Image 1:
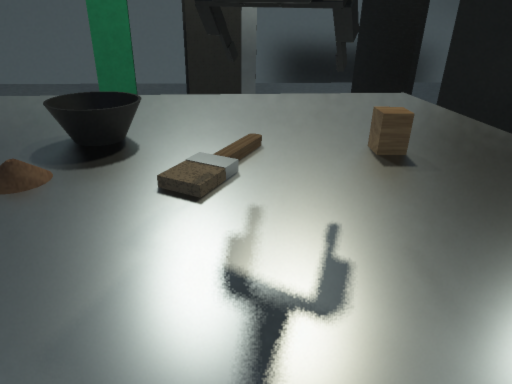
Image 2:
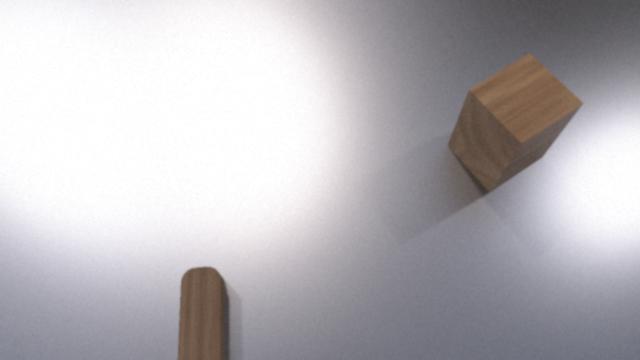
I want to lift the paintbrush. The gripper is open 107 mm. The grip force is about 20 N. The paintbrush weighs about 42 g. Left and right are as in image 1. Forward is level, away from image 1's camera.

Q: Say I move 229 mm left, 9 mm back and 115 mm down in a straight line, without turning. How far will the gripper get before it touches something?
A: About 231 mm
